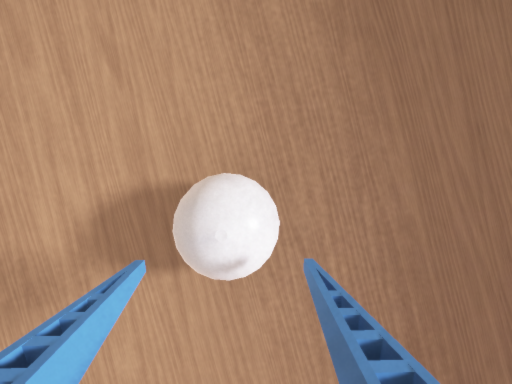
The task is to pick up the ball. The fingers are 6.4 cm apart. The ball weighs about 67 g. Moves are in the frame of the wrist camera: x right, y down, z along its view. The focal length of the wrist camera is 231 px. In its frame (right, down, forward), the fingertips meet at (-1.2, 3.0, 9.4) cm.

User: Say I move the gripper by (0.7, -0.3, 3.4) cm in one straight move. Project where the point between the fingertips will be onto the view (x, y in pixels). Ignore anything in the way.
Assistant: (246, 240)

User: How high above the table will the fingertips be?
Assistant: 3.7 cm

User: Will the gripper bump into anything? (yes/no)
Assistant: yes

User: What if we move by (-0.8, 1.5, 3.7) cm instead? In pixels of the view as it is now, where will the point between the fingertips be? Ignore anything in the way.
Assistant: (219, 271)

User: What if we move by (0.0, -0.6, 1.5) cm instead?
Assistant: (229, 242)
